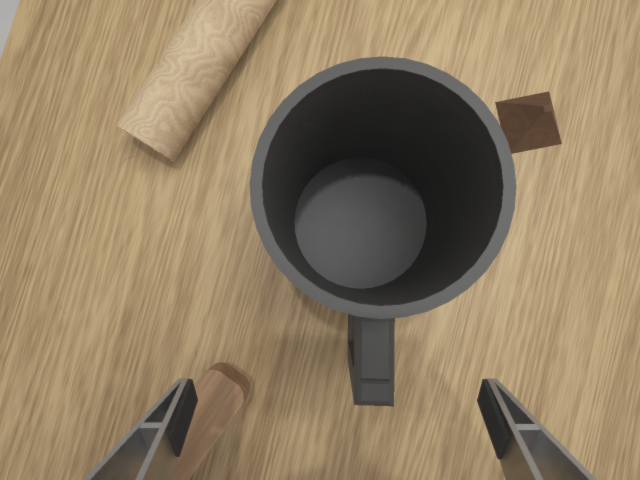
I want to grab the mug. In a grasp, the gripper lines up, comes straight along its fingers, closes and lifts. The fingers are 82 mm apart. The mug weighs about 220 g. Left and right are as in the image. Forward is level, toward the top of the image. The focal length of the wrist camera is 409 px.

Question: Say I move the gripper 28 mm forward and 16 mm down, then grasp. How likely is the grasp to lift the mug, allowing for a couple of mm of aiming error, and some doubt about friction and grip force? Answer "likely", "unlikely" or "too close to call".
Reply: likely

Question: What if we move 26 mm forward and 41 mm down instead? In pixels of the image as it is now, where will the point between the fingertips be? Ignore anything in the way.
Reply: (335, 290)

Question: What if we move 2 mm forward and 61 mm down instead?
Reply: (334, 343)
